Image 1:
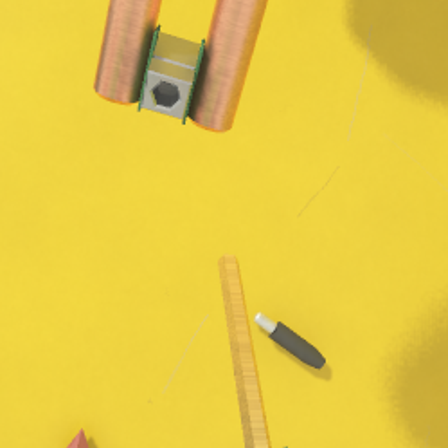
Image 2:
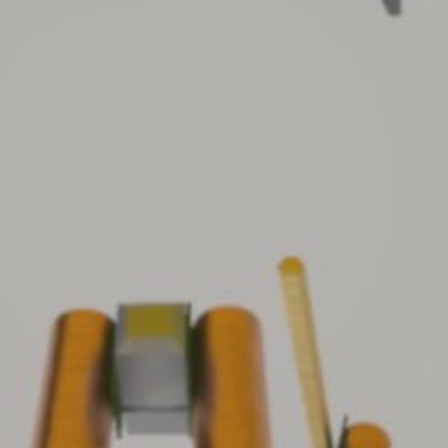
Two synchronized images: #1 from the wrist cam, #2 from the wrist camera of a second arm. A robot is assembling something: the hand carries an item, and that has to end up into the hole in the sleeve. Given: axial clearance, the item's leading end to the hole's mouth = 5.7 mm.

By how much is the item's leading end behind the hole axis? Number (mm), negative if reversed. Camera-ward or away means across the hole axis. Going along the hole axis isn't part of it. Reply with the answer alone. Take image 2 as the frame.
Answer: 34
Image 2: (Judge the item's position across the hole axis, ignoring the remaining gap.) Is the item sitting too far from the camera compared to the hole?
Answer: Yes
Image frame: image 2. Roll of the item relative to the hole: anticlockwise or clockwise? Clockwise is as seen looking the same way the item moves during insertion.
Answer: Anticlockwise
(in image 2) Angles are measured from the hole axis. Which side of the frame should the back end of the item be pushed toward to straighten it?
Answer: Left
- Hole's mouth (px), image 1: (165, 96)
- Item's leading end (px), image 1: (227, 261)
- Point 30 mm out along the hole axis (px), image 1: (148, 164)
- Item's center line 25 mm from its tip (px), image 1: (239, 330)
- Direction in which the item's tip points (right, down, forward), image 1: [-0.12, -0.69, 0.71]
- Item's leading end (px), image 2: (290, 265)
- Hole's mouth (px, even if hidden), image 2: (159, 411)
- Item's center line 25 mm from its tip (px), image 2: (304, 342)
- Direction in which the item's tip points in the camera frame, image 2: [-0.19, -0.68, -0.71]
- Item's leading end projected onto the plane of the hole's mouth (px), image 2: (292, 245)
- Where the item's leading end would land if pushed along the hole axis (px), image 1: (229, 247)
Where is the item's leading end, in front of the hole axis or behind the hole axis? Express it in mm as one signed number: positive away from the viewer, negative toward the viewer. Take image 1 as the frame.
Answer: 35
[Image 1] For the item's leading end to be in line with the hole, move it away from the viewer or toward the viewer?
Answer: Toward
